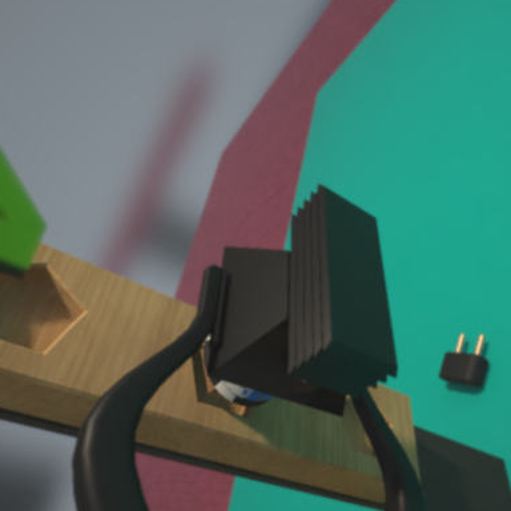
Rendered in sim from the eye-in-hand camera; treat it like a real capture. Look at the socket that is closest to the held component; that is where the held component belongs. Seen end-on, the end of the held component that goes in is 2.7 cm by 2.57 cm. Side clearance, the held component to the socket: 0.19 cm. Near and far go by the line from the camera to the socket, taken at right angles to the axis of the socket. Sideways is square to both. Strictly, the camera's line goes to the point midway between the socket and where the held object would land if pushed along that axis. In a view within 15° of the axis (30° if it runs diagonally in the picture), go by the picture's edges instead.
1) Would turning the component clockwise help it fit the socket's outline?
Yes.
